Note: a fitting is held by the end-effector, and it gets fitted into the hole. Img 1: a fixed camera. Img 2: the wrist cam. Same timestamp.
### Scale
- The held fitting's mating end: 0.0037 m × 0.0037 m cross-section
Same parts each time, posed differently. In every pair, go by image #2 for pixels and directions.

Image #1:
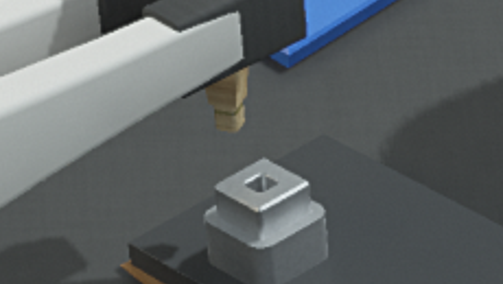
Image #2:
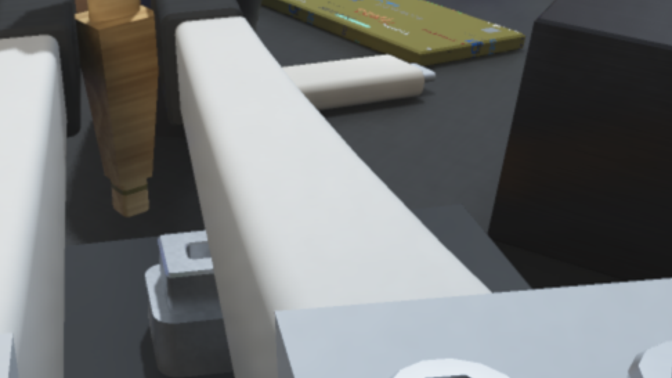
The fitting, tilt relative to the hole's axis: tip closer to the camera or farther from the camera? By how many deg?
0°
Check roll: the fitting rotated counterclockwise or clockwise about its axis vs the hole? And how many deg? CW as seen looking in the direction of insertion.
counterclockwise, 25°
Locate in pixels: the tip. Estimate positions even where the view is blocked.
(131, 208)

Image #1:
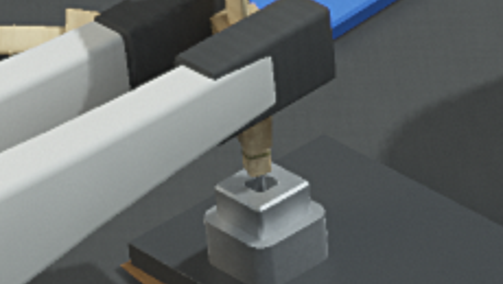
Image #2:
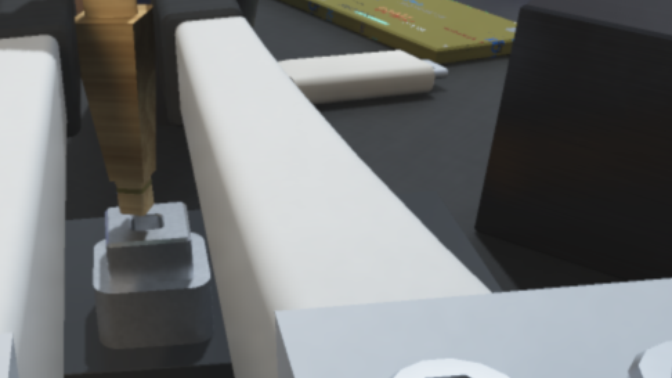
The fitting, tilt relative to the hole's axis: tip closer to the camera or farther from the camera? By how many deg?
0°
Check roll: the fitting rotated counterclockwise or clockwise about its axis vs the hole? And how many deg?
clockwise, 23°
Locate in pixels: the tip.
(137, 208)
